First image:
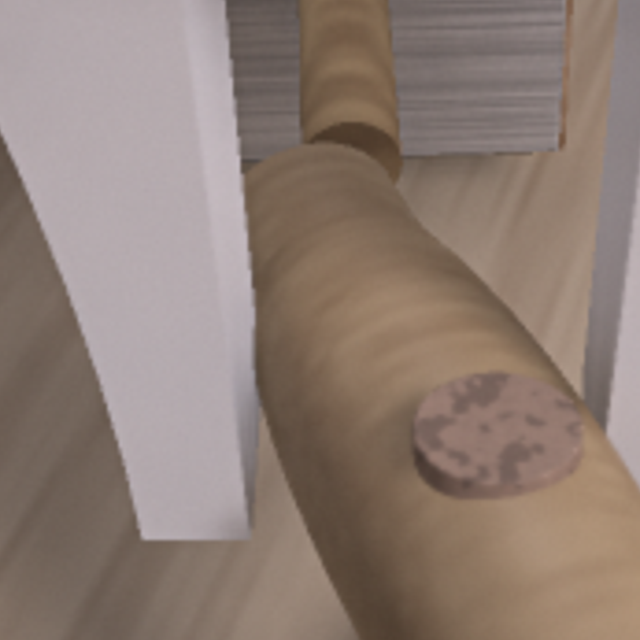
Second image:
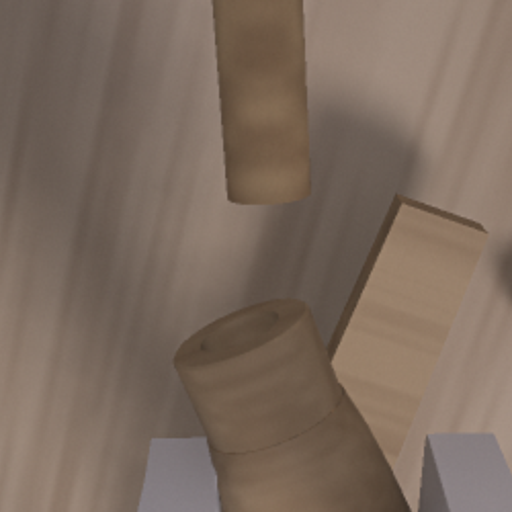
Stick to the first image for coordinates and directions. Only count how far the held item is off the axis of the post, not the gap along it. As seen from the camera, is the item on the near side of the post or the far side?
near

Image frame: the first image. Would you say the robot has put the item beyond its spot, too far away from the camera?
No

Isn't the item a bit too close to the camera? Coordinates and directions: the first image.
Yes

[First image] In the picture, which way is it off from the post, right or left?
left

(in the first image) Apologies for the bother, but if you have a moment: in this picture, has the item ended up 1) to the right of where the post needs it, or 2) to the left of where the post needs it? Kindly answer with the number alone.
2

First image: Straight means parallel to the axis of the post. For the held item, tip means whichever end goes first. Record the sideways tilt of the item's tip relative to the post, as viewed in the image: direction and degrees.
Left, 18°
